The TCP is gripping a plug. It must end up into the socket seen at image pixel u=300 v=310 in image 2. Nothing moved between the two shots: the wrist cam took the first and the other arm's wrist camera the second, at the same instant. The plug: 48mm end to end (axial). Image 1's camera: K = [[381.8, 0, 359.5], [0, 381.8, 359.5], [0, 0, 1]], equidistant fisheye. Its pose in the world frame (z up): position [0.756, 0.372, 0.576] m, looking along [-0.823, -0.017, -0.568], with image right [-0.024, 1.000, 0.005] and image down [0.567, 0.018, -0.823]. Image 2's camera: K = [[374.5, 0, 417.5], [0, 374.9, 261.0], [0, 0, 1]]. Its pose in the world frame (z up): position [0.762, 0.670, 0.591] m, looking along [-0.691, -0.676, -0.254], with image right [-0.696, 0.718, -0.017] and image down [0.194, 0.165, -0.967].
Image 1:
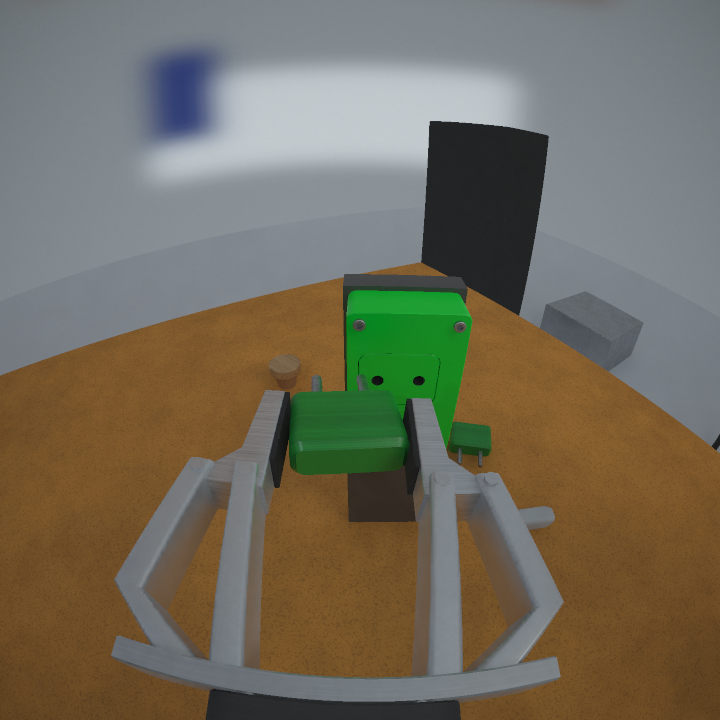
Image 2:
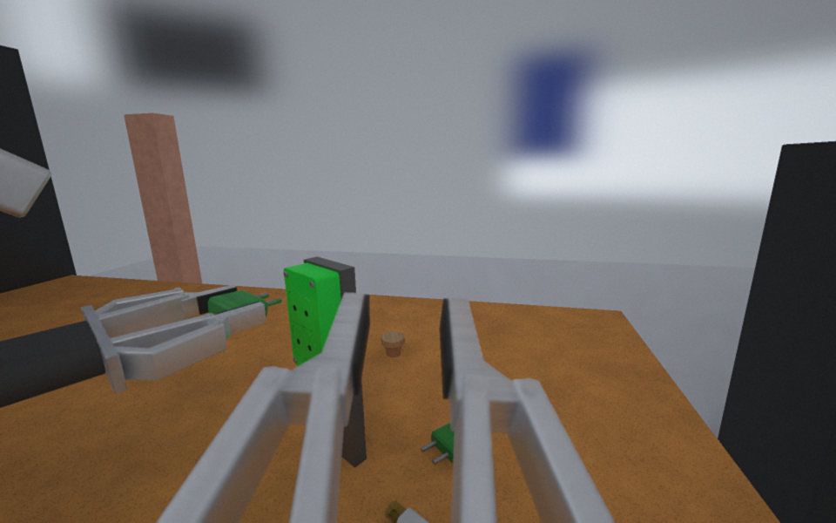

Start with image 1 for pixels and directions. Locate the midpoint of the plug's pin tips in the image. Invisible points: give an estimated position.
(338, 378)
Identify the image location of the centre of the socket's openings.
(398, 380)
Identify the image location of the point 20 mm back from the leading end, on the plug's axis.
(343, 407)
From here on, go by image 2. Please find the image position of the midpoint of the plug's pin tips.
(274, 297)
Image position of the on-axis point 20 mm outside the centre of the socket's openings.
(278, 317)
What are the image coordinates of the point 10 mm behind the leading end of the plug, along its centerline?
(264, 300)
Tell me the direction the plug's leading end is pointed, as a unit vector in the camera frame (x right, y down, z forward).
[0.58, -0.16, 0.80]
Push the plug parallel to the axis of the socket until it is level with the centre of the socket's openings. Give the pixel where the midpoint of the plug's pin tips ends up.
(284, 294)
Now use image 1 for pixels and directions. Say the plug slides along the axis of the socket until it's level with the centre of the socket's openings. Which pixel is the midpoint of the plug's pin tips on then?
(340, 365)
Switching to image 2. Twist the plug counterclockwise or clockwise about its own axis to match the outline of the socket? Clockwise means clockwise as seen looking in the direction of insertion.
counterclockwise
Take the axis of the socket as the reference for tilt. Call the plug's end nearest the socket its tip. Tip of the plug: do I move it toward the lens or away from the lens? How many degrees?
Toward the lens, 8°
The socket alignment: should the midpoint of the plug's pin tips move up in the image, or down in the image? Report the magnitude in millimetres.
17 mm down
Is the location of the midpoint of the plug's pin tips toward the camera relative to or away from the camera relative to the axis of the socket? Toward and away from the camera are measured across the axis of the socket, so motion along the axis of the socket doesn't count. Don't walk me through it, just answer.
away
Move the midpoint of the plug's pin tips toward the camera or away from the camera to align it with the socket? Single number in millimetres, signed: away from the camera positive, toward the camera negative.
-21
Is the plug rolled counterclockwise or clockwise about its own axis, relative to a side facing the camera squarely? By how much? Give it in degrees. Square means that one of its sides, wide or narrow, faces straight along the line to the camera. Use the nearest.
23° clockwise
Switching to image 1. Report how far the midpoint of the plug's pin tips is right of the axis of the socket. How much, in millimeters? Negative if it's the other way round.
-26
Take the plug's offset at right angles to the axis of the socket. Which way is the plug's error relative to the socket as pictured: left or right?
Left
